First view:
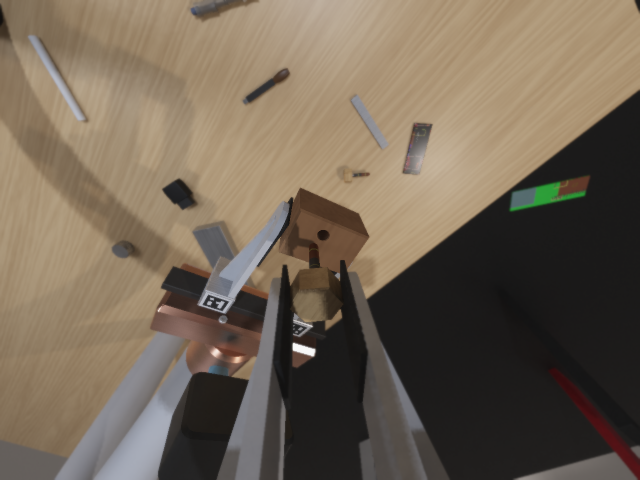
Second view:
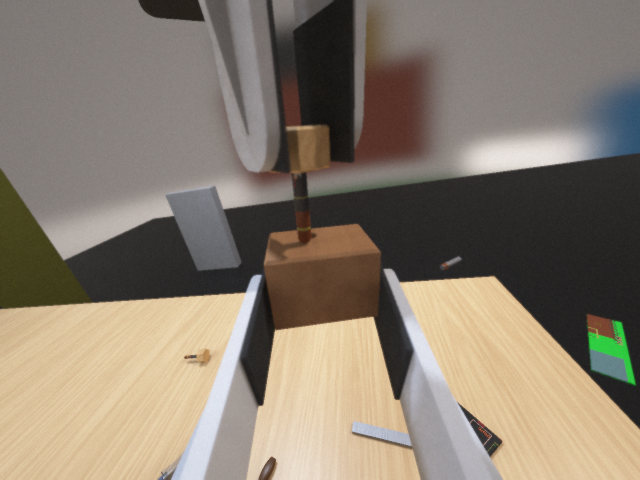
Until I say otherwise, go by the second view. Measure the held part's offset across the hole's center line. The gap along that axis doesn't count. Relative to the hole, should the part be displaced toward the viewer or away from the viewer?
Away from the viewer
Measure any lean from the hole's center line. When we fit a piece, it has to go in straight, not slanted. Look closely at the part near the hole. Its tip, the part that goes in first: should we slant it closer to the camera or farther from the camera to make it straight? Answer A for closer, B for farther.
A
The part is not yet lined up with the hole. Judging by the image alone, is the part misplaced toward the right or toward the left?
Toward the left
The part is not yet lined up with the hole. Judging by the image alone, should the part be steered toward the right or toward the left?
Toward the right
